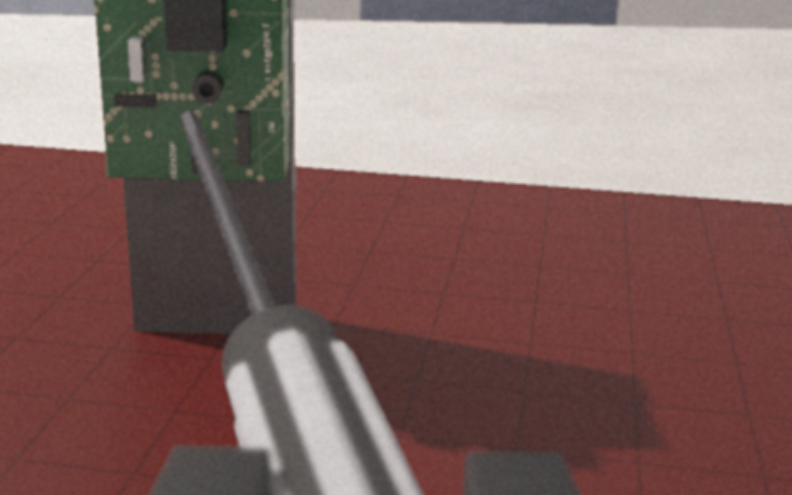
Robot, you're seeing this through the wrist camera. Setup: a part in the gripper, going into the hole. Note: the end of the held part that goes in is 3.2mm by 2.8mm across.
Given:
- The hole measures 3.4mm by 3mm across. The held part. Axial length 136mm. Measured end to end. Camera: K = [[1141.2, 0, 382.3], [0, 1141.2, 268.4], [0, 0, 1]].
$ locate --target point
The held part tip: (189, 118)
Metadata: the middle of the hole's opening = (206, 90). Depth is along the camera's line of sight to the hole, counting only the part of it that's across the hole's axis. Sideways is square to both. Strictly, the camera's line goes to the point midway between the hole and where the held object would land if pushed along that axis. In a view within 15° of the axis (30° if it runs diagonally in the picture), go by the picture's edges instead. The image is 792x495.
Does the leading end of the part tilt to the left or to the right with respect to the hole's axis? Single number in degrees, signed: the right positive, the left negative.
-16
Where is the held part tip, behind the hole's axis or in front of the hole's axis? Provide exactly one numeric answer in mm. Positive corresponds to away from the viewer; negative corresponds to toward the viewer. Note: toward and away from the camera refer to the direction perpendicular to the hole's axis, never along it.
0
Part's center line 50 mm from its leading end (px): (235, 238)
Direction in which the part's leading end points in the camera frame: [-0.28, -0.45, 0.85]
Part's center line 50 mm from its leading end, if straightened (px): (133, 217)
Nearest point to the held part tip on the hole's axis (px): (188, 121)
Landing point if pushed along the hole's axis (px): (206, 87)
